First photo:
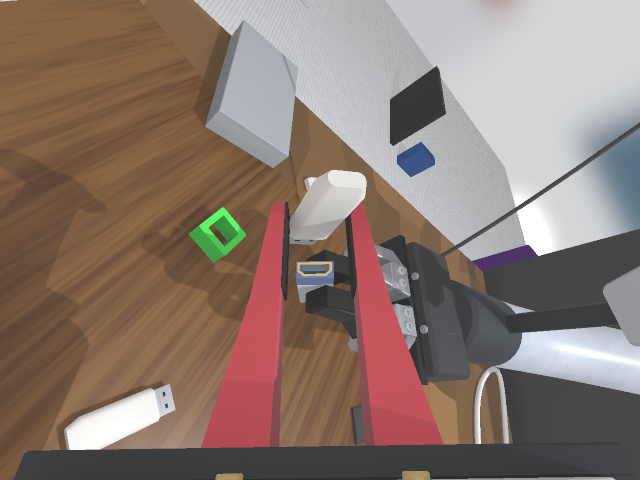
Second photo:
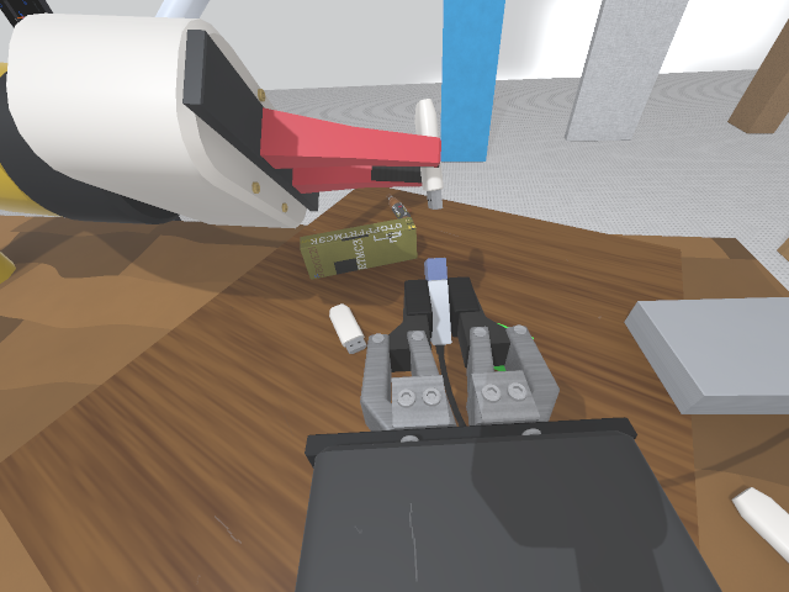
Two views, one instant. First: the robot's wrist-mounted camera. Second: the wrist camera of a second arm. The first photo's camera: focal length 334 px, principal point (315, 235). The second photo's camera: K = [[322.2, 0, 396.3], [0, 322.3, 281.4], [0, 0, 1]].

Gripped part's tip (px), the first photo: (301, 239)
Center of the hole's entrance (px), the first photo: (314, 269)
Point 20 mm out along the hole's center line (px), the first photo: (313, 251)
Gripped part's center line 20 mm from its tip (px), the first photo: (316, 219)
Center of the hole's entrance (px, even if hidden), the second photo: (434, 259)
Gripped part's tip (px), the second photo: (434, 208)
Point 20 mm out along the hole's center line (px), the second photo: (431, 218)
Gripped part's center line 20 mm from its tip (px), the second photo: (430, 166)
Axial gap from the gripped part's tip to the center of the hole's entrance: 26.2 mm
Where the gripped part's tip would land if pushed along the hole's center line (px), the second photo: (438, 260)
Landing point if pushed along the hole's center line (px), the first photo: (304, 264)

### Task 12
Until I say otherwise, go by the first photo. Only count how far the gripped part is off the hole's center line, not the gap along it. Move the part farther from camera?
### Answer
No

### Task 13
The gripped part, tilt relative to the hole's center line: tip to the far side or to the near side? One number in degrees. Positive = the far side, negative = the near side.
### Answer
6.5

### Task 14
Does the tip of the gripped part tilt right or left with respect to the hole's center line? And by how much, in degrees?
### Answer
19.1° left

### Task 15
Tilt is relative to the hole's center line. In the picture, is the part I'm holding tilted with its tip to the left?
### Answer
Yes

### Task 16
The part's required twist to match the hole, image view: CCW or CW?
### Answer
CW

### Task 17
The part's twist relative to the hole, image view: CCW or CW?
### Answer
CCW

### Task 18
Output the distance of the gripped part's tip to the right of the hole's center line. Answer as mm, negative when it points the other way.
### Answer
-4.9

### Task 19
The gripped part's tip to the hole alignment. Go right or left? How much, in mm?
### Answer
4.9 mm right
